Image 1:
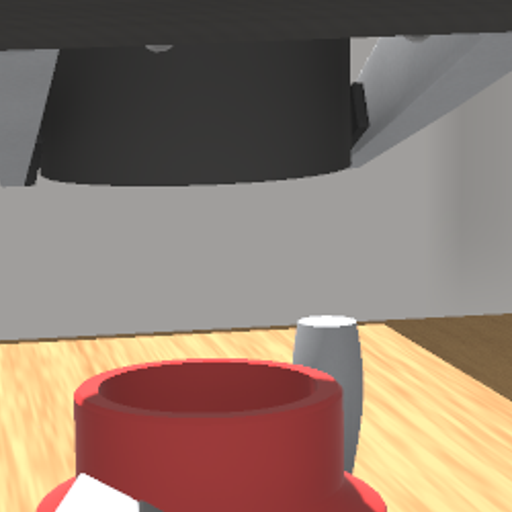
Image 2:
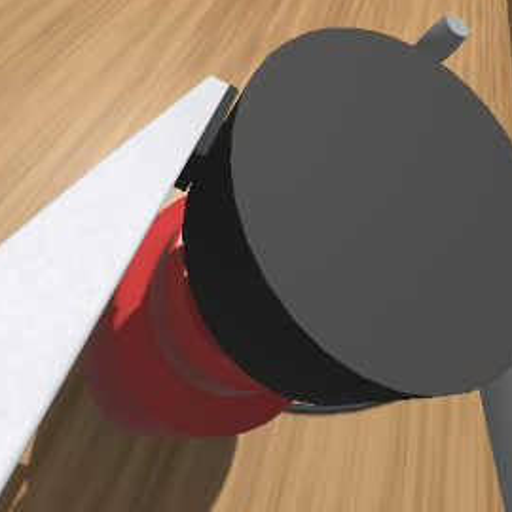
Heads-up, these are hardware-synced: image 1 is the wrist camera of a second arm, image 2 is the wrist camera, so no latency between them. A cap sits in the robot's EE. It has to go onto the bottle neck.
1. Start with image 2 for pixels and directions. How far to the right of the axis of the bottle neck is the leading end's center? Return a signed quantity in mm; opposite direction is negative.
-2.2
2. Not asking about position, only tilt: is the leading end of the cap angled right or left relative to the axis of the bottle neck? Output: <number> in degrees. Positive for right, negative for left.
1.0
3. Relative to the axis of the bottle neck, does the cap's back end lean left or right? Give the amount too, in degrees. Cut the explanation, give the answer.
Left, 1.0°
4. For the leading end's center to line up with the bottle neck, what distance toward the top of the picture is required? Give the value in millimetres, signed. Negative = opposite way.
1.2
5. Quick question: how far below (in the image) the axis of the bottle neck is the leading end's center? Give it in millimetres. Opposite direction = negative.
1.2
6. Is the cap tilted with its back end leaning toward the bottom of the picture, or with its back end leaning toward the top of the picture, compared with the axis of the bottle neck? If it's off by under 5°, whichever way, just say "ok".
ok
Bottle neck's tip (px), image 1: [208, 385]
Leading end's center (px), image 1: [195, 168]
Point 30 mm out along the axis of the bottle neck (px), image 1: [204, 218]
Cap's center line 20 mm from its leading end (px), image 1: [191, 52]
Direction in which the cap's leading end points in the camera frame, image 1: [0.03, 0.99, 0.14]
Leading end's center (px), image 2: [328, 224]
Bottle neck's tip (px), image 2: [264, 271]
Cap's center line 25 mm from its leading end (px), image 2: [402, 172]
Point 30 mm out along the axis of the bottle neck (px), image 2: [318, 234]
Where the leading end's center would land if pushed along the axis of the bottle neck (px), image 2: [256, 275]
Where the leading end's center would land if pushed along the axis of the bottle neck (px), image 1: [199, 388]
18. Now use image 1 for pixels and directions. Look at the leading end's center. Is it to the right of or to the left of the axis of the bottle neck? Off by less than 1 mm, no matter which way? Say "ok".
Left
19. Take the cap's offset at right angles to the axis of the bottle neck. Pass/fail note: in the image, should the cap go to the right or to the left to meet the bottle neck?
To the right
